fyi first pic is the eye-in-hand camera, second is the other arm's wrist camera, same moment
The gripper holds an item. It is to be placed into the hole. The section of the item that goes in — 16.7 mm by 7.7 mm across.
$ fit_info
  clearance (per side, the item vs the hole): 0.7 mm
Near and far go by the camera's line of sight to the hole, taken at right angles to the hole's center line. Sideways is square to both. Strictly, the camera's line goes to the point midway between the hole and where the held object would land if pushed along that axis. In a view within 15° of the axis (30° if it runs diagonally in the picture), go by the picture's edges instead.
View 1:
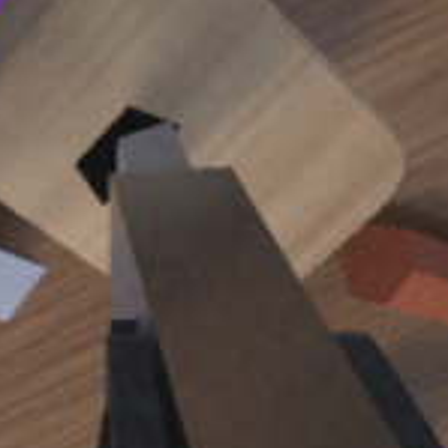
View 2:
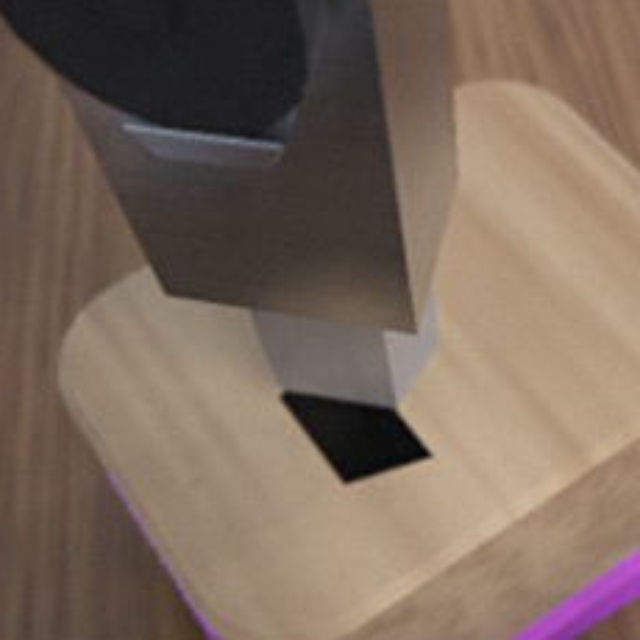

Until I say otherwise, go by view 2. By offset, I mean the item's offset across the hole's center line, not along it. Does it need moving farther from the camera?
No.
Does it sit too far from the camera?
Yes.
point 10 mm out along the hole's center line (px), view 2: (330, 364)
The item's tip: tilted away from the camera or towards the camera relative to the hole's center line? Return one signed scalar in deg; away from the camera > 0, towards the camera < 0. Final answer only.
2
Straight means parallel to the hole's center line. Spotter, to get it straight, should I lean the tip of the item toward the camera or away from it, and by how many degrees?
Toward the camera, 2°
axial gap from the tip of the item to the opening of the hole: 7 mm
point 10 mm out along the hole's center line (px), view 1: (132, 177)
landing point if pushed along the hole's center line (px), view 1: (134, 154)
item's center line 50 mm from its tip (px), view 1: (224, 393)
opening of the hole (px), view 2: (347, 417)
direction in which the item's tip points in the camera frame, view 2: [0.07, 0.39, 0.92]
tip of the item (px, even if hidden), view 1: (141, 171)
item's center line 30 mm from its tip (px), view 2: (292, 153)
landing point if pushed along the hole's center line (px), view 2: (358, 400)
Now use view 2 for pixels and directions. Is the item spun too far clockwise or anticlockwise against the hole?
anticlockwise
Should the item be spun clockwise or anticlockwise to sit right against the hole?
clockwise
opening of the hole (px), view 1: (121, 151)
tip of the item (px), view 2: (348, 366)
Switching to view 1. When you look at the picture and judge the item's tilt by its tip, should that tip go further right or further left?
The tip should go further left.
